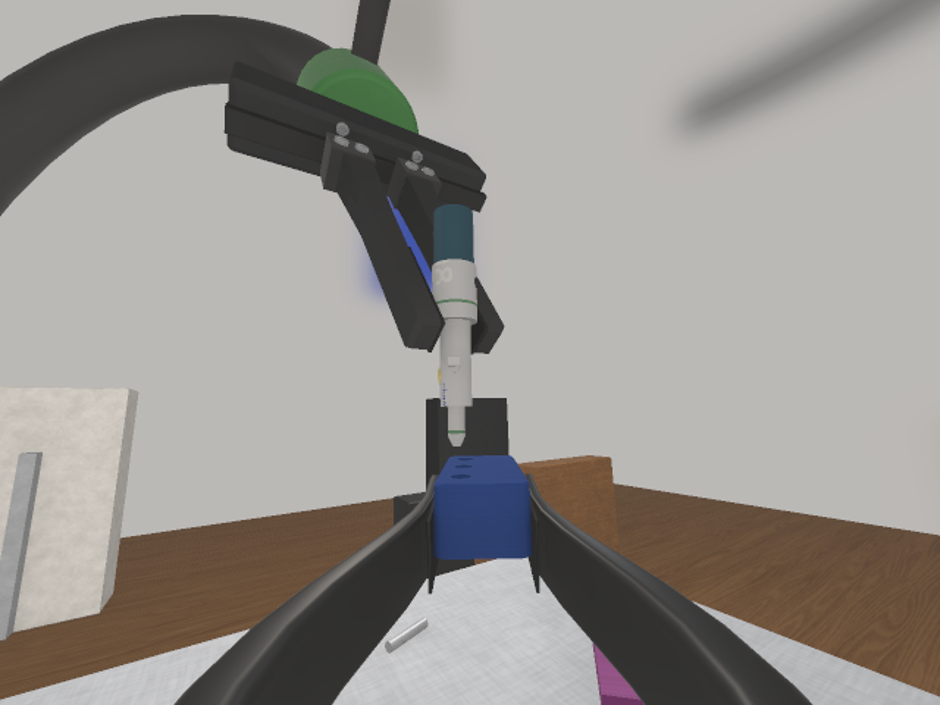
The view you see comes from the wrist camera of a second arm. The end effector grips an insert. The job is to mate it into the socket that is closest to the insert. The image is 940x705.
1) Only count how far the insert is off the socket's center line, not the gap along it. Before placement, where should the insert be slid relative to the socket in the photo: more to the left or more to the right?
It should be slid more to the right.
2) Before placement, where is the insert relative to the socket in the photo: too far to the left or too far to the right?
It's too far to the left.
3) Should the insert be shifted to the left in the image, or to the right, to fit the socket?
It should be shifted to the right.
